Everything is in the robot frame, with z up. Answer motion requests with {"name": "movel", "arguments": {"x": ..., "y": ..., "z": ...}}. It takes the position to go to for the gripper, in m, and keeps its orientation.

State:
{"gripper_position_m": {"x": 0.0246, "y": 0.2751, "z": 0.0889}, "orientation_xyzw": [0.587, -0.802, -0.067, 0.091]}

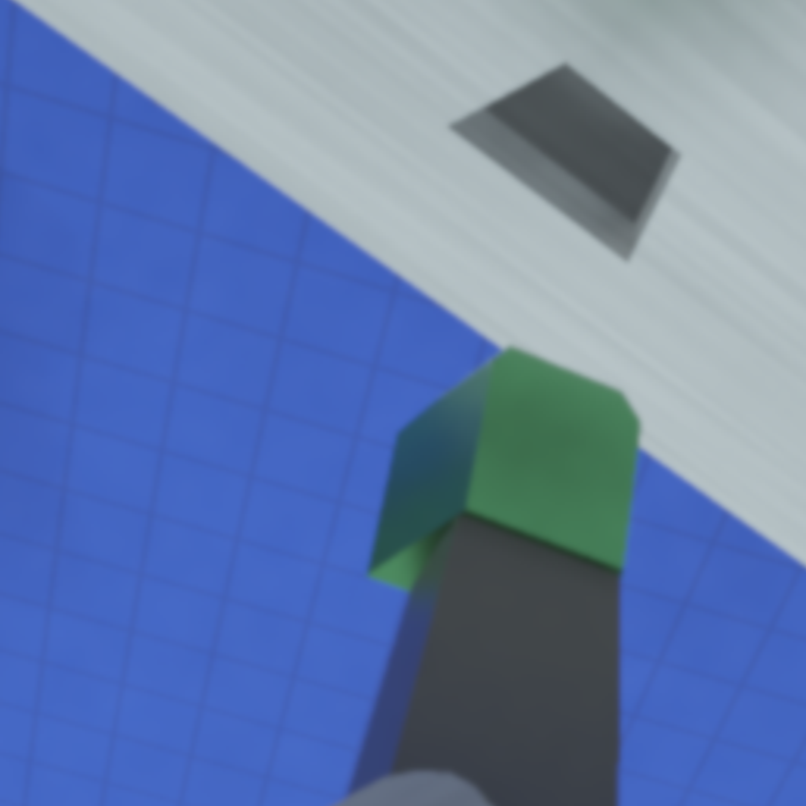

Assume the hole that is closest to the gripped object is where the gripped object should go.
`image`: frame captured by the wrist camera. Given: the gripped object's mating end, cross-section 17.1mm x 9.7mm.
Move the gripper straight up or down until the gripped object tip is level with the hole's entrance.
{"name": "movel", "arguments": {"x": 0.0246, "y": 0.2751, "z": 0.0598}}
